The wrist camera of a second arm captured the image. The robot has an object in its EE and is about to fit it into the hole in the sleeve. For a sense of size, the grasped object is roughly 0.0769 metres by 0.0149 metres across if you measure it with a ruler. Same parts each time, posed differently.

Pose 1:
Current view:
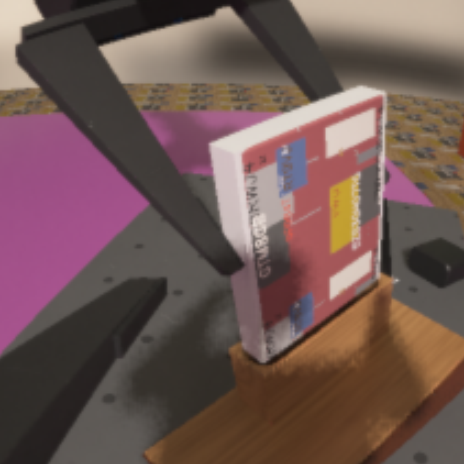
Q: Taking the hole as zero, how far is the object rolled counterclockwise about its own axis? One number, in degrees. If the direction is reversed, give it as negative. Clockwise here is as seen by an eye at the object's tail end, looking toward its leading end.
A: 0
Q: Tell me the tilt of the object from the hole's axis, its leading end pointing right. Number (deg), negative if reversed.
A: 0
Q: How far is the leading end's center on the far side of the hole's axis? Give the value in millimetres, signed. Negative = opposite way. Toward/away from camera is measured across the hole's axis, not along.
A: 0.0
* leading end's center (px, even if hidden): (316, 310)

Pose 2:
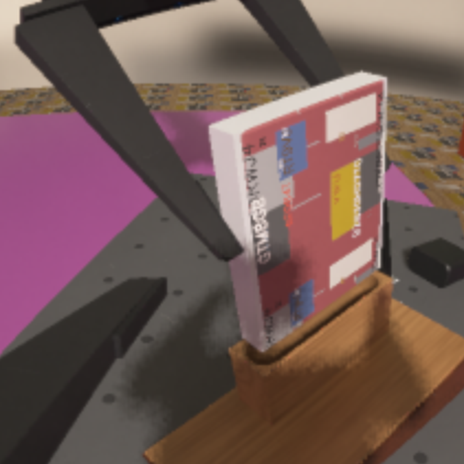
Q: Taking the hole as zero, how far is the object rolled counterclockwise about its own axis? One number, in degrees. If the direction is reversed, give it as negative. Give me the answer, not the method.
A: 0
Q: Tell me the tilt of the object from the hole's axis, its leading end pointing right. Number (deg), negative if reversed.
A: 0
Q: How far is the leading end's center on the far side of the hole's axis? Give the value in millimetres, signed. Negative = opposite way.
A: +0.8
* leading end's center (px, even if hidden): (316, 299)

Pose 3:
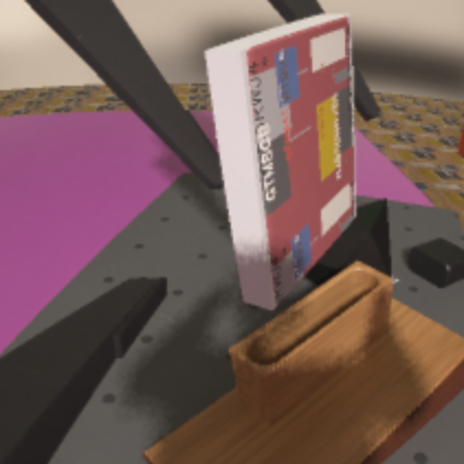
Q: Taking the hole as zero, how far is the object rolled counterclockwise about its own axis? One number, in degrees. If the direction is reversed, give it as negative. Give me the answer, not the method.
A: +17
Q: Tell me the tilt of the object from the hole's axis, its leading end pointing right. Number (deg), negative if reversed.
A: +1
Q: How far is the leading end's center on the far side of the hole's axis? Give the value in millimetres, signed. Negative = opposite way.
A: +3.0
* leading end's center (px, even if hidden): (306, 253)

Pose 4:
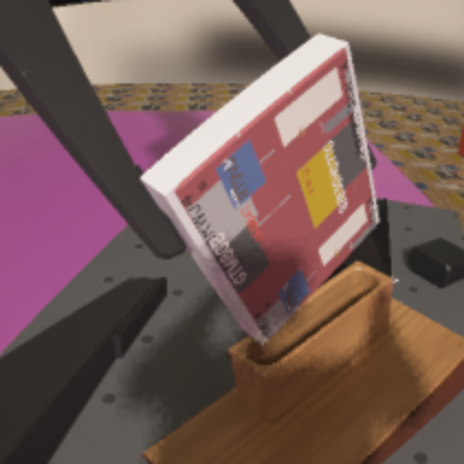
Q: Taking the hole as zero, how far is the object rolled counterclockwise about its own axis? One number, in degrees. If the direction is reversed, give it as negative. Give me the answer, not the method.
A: 0
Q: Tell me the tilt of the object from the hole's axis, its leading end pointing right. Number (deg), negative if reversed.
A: +10
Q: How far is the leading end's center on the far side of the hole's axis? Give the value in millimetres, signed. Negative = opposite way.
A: +0.6
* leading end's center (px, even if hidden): (313, 271)

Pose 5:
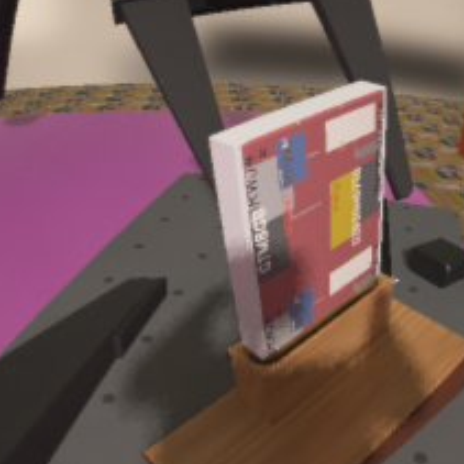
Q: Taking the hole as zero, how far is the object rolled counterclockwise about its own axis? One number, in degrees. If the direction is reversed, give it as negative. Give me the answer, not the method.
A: 0
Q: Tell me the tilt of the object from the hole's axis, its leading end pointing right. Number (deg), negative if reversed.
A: 0
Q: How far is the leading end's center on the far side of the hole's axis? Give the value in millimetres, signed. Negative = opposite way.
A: +0.3
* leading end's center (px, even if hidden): (316, 306)

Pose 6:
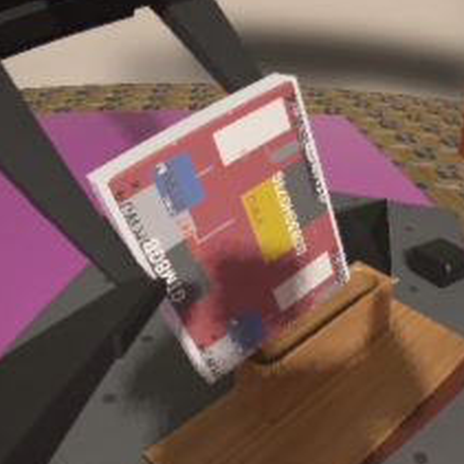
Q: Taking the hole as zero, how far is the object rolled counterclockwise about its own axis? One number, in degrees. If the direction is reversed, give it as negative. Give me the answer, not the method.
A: -6
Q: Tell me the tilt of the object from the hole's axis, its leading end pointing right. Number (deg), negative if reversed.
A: +12
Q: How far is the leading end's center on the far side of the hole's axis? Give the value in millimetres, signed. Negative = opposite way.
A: -15.0
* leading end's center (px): (275, 321)
